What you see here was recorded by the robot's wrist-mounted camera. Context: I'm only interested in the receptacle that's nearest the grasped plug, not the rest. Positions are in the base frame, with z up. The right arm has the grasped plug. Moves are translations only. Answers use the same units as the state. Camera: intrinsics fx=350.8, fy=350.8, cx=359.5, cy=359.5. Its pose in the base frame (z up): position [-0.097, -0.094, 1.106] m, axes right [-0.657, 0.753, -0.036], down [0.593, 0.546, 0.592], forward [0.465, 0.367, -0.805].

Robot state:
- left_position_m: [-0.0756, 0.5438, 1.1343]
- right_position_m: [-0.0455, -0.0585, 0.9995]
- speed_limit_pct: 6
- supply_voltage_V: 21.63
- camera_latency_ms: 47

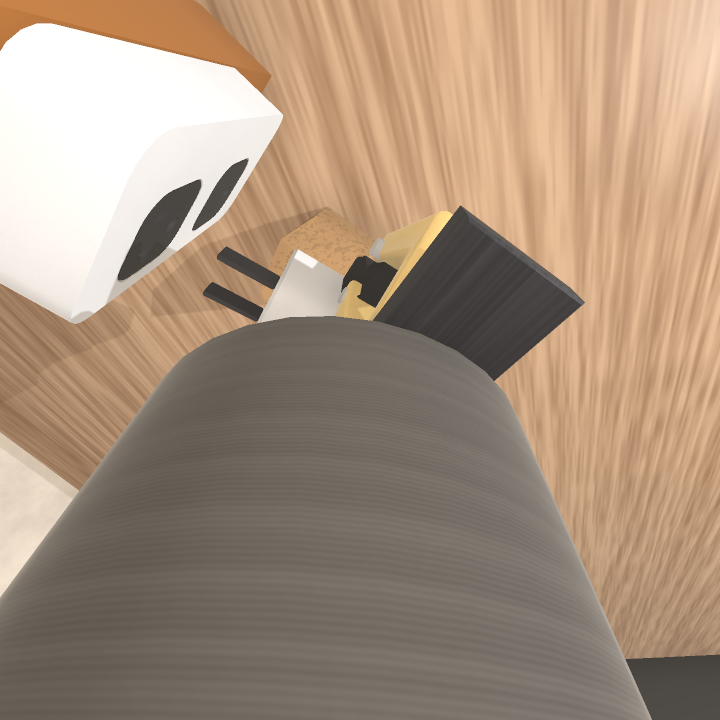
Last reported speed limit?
6%

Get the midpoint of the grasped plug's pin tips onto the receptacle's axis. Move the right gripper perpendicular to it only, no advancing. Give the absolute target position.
[-0.0455, -0.0585, 1.0028]
